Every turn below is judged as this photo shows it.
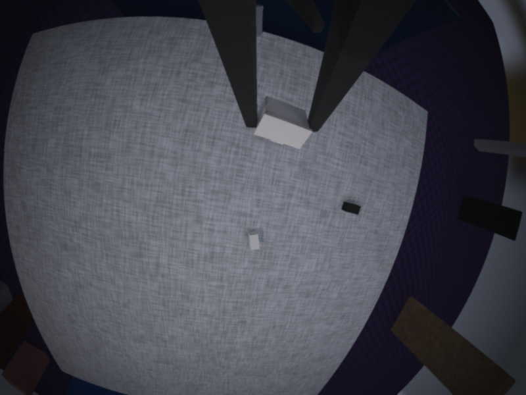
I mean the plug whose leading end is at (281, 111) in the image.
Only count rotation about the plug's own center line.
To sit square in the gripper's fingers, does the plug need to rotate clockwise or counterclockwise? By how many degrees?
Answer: Counterclockwise, 21°
